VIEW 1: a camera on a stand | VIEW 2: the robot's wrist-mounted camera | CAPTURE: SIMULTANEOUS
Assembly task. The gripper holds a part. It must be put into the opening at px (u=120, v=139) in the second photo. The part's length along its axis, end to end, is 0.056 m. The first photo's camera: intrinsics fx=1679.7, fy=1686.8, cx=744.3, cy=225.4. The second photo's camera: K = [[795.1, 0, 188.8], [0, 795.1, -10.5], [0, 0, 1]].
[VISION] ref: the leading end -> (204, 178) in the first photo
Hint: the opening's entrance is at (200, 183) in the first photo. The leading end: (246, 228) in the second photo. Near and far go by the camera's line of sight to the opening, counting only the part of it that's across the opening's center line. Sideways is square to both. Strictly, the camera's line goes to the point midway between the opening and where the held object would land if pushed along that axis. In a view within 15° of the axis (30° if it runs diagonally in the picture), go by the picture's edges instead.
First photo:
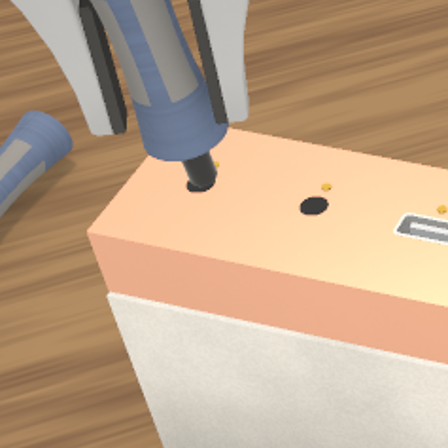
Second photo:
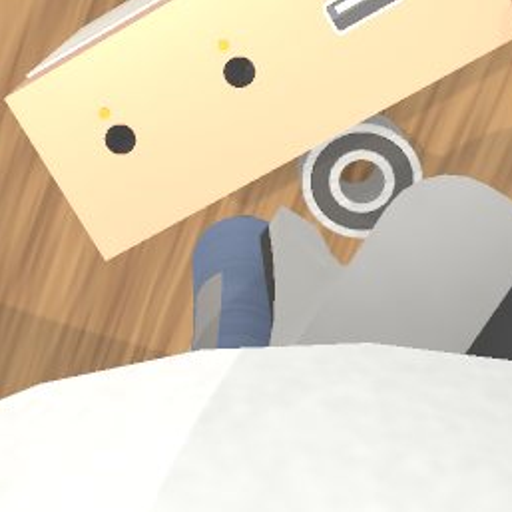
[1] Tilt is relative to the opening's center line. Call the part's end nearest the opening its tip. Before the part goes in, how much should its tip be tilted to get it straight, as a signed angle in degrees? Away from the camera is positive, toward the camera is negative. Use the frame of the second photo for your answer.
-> +4°
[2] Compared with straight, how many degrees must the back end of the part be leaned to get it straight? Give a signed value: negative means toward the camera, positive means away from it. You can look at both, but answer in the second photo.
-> -4°
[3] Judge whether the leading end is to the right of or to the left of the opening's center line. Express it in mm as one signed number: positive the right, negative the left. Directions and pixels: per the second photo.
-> 24.0
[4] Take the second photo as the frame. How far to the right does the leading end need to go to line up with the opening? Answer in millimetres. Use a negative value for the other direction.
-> -24.0
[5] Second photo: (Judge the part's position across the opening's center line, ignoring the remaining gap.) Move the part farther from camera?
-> No
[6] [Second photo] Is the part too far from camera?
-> Yes
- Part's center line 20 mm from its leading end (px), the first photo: (170, 95)
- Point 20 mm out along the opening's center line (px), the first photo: (177, 106)
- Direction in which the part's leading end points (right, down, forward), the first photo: [0.07, 0.71, 0.70]
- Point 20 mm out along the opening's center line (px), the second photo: (101, 178)
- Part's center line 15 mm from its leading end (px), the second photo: (244, 280)
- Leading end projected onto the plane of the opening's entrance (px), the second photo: (246, 180)
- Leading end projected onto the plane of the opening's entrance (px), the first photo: (228, 258)
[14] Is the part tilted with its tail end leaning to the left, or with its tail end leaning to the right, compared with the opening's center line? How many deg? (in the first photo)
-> 4 degrees left
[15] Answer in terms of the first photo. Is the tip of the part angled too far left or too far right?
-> Too far right
